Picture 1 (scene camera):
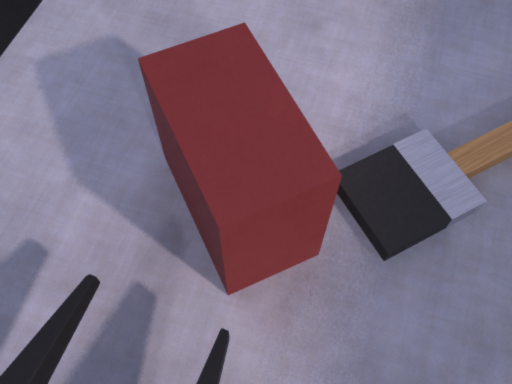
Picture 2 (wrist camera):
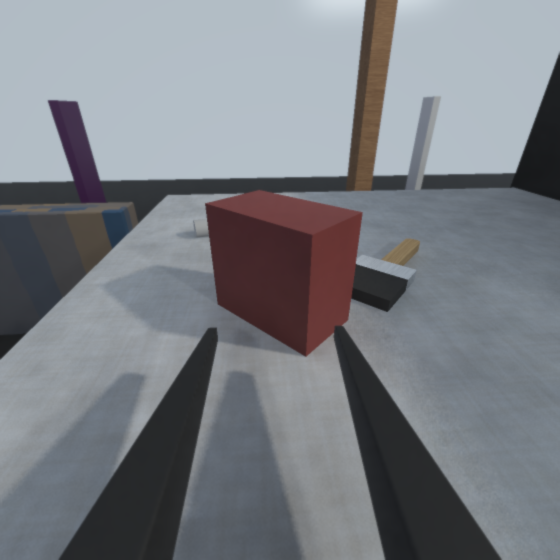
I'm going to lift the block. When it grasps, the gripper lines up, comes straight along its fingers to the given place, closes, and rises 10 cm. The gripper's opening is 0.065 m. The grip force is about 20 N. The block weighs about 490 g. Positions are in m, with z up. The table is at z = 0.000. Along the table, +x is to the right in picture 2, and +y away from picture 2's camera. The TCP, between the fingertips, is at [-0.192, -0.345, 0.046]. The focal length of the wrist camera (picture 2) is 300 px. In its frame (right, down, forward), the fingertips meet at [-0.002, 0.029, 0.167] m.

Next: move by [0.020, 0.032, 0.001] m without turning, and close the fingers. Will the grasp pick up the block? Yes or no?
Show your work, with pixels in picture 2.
Open fingertips: [257, 300] and [357, 298]
Their height above the table: 0.047 m
Way in: clear.
The fingers overlap it by 0.002 m from their tips.
They meet a corner or a slope.
That's too steep for friction to hold.
Answer: No
